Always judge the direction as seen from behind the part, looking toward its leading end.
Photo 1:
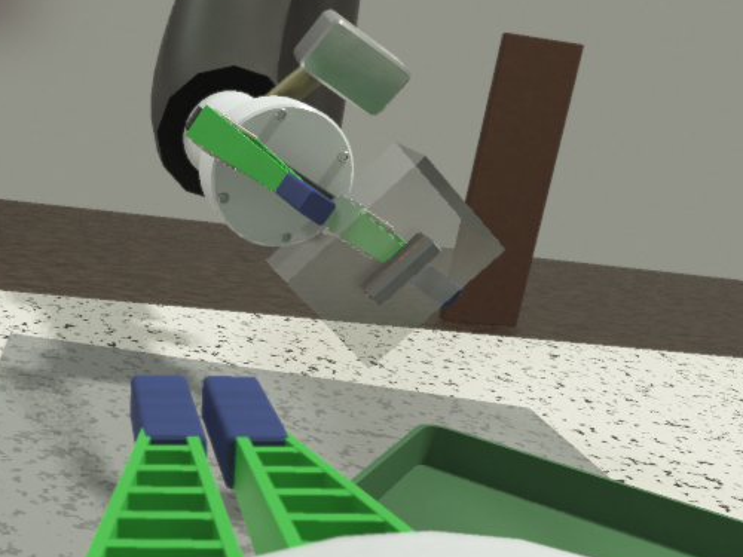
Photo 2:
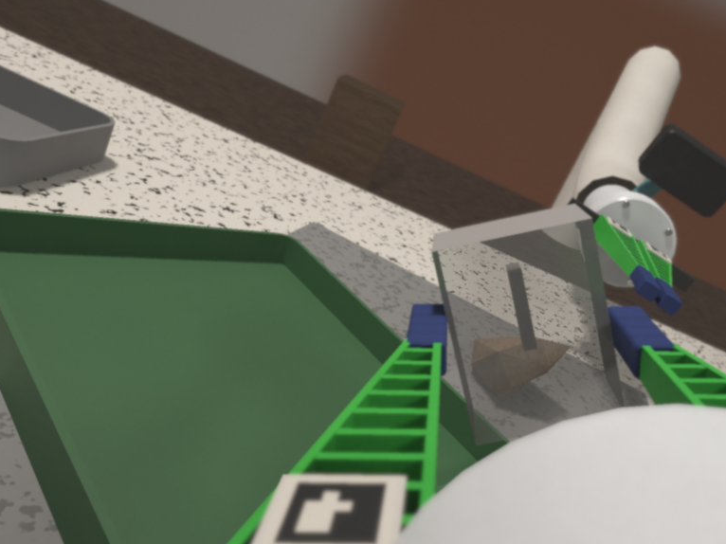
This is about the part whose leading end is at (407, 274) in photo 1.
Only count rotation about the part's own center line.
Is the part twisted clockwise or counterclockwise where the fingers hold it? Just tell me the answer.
counterclockwise
